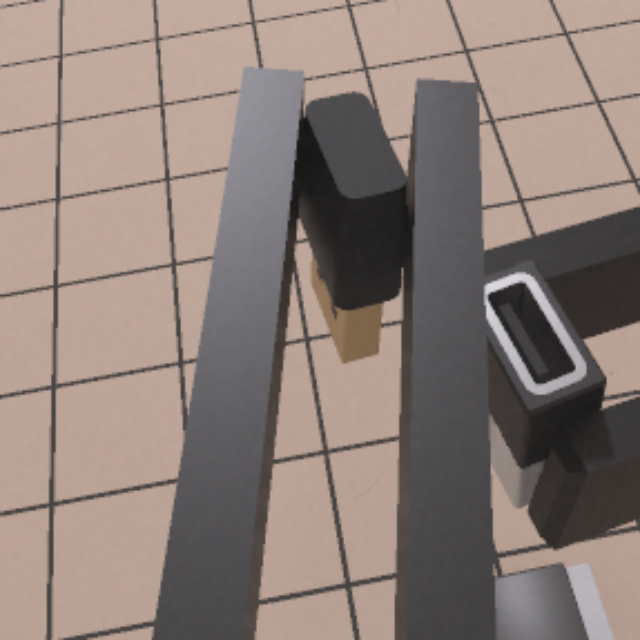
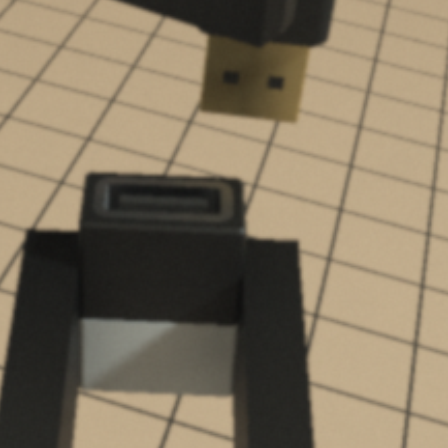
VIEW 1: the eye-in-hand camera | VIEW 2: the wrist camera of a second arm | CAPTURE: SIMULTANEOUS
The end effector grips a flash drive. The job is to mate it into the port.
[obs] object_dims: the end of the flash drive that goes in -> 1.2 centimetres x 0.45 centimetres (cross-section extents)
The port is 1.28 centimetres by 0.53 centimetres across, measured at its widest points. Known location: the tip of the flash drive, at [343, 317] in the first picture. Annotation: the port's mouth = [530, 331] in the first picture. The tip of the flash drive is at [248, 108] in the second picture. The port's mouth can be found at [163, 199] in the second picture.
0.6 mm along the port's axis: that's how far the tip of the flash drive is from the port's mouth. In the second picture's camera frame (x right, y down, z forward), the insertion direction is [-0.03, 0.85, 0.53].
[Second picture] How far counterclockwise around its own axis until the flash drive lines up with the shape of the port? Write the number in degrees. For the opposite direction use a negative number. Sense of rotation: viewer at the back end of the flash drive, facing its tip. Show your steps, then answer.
Across its tip, its midline runs from [199, 102] to [297, 114]
Matched to the port, that would run from [199, 104] to [297, 112]
So it's rolled about 4° clockwise
Answer: 4
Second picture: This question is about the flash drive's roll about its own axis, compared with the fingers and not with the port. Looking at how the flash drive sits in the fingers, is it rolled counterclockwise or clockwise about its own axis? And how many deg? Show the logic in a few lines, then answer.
Across its tip, its midline runs from [199, 102] to [297, 114]
Square in the fingers, that would run from [204, 92] to [293, 124]
So it's rolled about 22° counterclockwise
Answer: counterclockwise, 22°
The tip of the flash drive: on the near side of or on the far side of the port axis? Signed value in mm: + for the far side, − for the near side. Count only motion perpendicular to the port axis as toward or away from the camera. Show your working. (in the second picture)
The second picture: tip at [248, 108], port at [163, 199]
The first picture: tip at [343, 317], port at [530, 331]
Let g be the gap along the axis, d the offset away from the second picture's camera, and s the offset to the right in the second picture
s ≈ 9.1 mm
In the second picture it looks 11.5 mm out along the axis: 0.82 g + 0.57 d - 0.02 s = 11.5
In the first picture it looks -21.5 mm across the axis (right is positive): -0.85 d - 0.53 s = -21.5
Solving: g = 0.6 mm, d = 19.6 mm
Answer: 19.6
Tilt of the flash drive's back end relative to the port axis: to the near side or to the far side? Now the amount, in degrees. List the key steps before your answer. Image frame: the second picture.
Tip at [248, 108]
10 mm back along its center line: [258, 39]
If it were straight, that would be at [254, 34]
The difference has a component of 3.5 px to the near side
At about 3.92 px/mm, that's 3.5 / 3.92 = 0.9 mm
Its back end leans asin(0.9 / 10) = 5° that way, so its tip points to the far side
Answer: near side, 5°
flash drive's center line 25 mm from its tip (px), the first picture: [352, 174]
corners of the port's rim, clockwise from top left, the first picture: [484, 295], [524, 280], [578, 370], [536, 386]
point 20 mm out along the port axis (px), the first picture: [542, 230]
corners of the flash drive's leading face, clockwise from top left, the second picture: [200, 91], [297, 103], [297, 125], [198, 113]
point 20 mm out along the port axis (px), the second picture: [170, 35]
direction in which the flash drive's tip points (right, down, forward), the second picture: [-0.07, 0.79, 0.60]
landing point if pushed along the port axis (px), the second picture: [248, 112]
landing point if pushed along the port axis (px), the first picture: [344, 320]
